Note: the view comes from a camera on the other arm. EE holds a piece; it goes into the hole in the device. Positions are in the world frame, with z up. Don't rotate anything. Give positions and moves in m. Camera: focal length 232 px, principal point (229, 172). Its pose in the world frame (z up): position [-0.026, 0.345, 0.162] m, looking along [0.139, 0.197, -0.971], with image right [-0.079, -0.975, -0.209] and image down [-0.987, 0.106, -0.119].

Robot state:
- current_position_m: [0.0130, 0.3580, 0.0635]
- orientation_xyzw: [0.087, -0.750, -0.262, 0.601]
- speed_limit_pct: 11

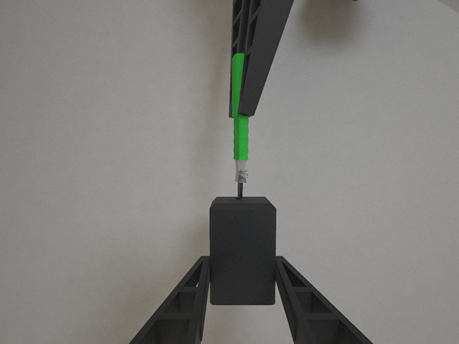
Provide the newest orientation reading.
[0.087, -0.750, -0.262, 0.601]
